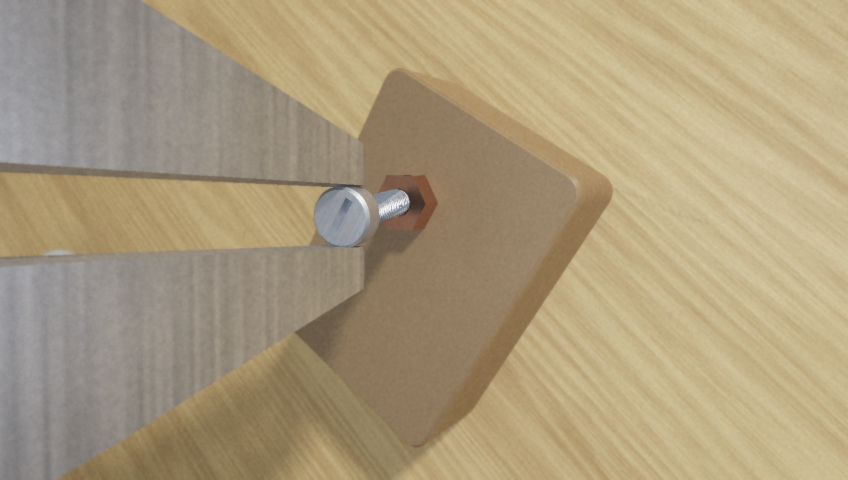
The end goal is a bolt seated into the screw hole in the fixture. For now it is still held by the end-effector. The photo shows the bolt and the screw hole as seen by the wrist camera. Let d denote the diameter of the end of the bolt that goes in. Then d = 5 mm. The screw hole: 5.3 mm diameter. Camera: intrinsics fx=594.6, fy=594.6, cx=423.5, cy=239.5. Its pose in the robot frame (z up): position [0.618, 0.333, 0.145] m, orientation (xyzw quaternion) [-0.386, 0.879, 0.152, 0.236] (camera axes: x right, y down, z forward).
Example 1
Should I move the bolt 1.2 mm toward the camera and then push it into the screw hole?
Not yet. That move goes the wrong way. Swing the bolt's tail end 5 degrees up in the image and 13 degrees away from the camera, pivoting on its leading end. Shift the bolt 1.2 mm away from the camera. Then slide it straight in.
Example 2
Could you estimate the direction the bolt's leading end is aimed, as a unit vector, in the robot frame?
[0.21, 0.12, -0.97]
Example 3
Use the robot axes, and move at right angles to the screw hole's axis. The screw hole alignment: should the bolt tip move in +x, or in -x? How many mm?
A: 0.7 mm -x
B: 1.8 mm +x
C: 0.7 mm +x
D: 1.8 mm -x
C
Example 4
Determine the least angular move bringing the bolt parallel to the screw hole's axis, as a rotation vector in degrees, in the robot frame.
[-7, 12, 0]
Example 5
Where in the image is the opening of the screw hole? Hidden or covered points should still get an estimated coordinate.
(399, 202)
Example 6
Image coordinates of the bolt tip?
(397, 202)
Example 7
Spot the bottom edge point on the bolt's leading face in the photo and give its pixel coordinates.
(398, 214)
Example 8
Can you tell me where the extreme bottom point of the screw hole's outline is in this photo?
(399, 216)
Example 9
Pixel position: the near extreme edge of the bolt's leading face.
(409, 201)
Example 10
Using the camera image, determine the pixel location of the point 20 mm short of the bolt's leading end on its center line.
(351, 214)
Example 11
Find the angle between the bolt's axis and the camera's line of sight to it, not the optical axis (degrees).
22 degrees
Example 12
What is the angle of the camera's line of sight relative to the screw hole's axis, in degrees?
35 degrees
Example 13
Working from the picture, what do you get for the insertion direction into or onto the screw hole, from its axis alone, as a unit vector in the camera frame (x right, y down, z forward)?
[0.53, -0.09, 0.84]
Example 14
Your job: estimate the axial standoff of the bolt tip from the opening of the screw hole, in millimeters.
2.2 mm
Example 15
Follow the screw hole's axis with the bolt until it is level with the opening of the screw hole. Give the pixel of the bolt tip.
(404, 201)
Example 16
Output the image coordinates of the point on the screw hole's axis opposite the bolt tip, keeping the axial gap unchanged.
(392, 202)
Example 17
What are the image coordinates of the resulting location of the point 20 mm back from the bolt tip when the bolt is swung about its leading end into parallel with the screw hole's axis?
(326, 206)
